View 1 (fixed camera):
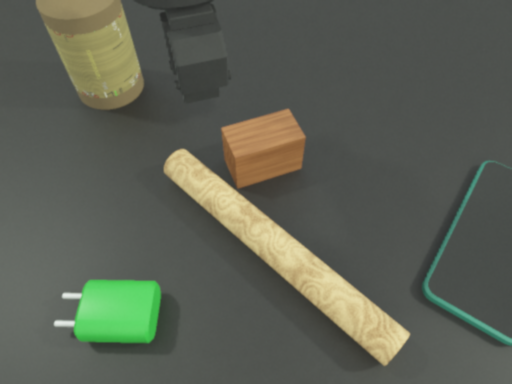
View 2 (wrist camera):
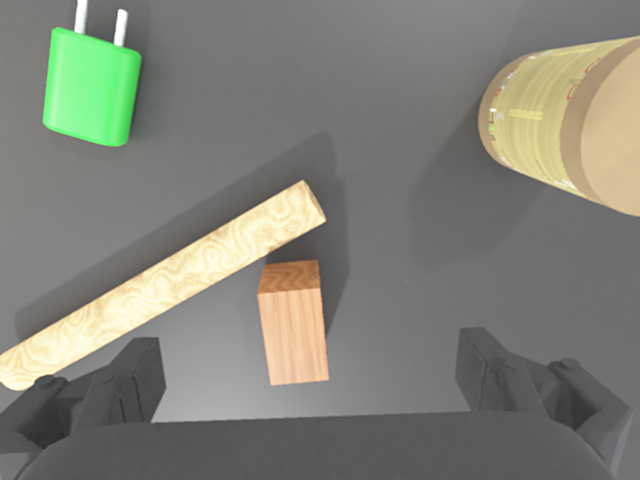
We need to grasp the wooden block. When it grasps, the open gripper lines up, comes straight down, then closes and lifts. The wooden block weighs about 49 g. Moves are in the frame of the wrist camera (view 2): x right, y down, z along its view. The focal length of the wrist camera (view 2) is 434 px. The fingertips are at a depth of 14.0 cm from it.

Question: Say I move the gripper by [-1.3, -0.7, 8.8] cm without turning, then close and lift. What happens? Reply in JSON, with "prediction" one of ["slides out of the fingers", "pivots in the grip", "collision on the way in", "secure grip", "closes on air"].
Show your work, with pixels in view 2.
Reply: Open fingertips: [198, 302] and [380, 297]
Their height above the table: 4.7 cm
Way in: clear.
Between the pads: nothing. They close 0.6 cm short of it.
Answer: {"prediction": "closes on air"}

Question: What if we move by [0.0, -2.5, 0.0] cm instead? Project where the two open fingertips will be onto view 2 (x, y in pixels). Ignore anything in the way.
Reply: [162, 283] and [456, 276]

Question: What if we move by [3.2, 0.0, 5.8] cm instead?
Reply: [279, 326] and [486, 320]

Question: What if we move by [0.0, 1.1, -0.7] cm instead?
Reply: [154, 405] and [464, 395]

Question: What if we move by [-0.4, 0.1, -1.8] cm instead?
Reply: [125, 385] and [461, 374]

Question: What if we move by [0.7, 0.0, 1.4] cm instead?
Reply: [196, 351] and [463, 343]

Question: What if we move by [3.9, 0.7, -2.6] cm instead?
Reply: [276, 418] and [632, 406]

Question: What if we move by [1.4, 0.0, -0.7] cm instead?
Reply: [199, 369] and [507, 359]

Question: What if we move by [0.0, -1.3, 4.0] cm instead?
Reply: [198, 303] and [426, 297]
